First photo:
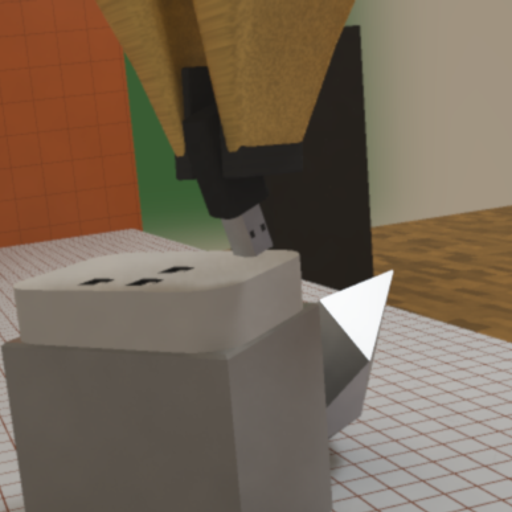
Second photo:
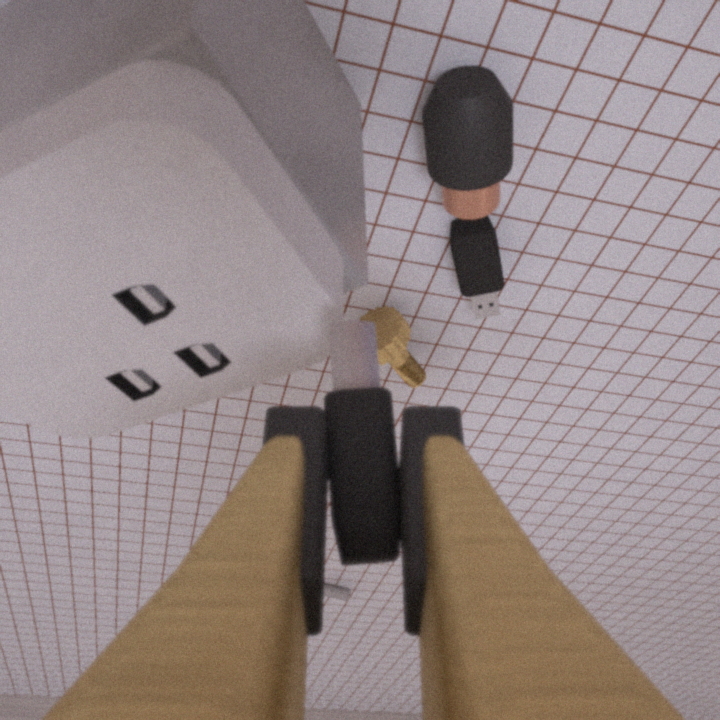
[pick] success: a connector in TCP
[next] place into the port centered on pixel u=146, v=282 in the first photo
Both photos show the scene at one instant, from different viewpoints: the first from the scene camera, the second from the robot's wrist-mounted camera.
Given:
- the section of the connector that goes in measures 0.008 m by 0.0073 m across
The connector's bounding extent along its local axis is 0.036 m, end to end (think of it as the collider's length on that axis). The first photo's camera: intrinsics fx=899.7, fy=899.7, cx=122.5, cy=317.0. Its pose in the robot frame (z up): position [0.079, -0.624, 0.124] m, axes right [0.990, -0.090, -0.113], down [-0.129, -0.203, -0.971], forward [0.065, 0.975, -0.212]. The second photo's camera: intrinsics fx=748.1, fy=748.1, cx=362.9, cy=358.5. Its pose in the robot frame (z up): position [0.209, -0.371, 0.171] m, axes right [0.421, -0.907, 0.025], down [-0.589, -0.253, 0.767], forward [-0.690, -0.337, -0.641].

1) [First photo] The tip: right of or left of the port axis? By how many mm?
28.3 mm right

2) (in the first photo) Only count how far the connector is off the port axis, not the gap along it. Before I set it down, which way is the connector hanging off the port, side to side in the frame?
Right

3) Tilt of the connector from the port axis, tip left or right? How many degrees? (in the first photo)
14° right

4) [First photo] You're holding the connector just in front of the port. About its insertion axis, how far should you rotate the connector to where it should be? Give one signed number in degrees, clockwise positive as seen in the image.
-26°

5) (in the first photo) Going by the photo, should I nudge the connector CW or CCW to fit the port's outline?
Nudge it 26° CCW.

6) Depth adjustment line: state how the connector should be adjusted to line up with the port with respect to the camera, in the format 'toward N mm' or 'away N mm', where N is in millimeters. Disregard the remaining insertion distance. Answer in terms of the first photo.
away 13.6 mm

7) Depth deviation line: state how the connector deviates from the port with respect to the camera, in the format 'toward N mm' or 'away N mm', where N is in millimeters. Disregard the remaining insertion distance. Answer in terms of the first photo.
toward 13.6 mm

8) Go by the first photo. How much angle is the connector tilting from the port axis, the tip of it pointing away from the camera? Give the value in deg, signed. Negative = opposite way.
14

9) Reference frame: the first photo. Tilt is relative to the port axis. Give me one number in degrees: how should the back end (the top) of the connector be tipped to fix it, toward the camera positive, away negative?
-14°
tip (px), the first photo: (255, 249)
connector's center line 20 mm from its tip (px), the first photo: (229, 176)
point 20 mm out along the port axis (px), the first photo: (137, 206)
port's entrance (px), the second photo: (204, 359)
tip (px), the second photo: (351, 329)
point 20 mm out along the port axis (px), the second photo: (191, 451)
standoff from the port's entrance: 7.8 mm
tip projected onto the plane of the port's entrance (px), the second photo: (351, 295)
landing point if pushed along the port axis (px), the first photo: (257, 280)

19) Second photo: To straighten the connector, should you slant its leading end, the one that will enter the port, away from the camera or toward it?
away

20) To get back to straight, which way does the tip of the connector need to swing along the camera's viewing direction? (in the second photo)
Away from the camera
